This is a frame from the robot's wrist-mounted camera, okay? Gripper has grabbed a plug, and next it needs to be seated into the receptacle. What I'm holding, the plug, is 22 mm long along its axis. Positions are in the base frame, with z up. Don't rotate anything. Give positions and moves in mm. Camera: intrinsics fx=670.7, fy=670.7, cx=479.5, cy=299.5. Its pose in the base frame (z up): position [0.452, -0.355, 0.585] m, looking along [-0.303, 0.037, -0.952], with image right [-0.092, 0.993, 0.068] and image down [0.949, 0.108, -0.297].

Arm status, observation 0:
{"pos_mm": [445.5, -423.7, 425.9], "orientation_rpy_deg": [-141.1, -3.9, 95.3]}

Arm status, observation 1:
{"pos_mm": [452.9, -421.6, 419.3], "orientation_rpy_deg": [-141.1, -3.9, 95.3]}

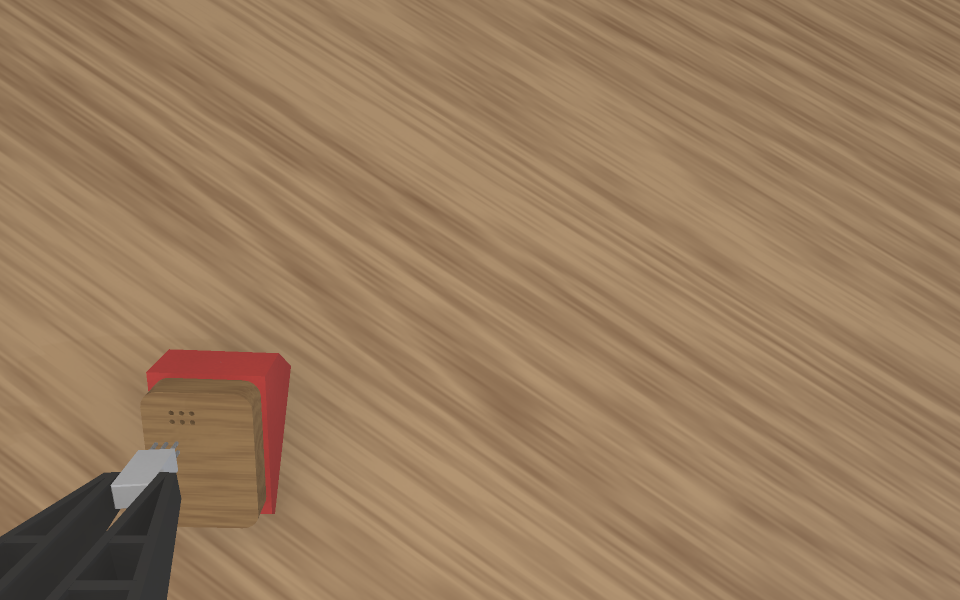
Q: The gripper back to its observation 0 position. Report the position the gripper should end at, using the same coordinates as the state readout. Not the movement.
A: [445.5, -423.7, 425.9]
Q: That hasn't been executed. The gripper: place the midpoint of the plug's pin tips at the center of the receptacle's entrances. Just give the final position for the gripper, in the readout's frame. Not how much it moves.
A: [445.2, -419.4, 420.2]
